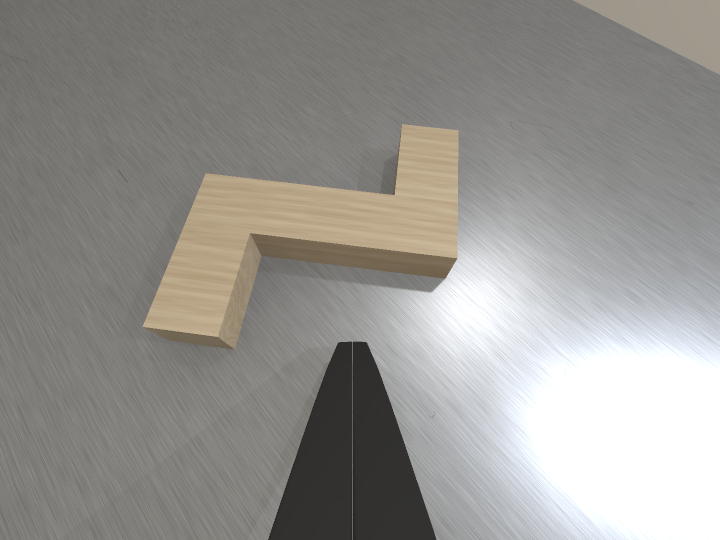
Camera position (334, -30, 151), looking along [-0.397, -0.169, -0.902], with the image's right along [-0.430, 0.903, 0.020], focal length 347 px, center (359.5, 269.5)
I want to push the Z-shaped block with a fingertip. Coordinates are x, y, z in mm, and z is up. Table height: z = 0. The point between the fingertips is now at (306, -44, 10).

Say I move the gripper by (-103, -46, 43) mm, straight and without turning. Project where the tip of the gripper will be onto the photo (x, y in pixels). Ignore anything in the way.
(360, 67)

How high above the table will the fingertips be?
53 mm

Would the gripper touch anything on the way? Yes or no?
No

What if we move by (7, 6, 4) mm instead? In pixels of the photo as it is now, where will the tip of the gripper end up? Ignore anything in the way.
(358, 371)
